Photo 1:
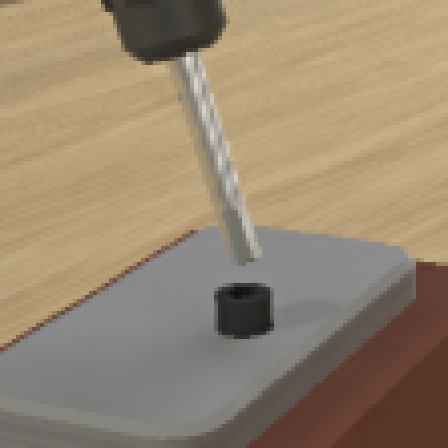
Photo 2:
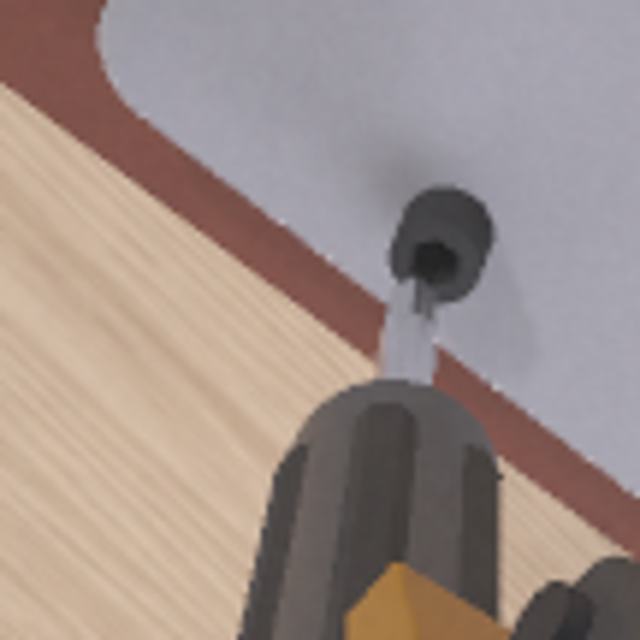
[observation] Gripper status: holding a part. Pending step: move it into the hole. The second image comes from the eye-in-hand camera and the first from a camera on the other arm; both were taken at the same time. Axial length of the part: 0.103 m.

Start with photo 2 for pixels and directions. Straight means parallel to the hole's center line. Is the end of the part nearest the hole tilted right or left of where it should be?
left

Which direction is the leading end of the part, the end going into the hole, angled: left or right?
left

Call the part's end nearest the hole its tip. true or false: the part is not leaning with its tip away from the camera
false

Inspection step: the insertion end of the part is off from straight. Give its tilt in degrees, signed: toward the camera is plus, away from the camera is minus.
-15°
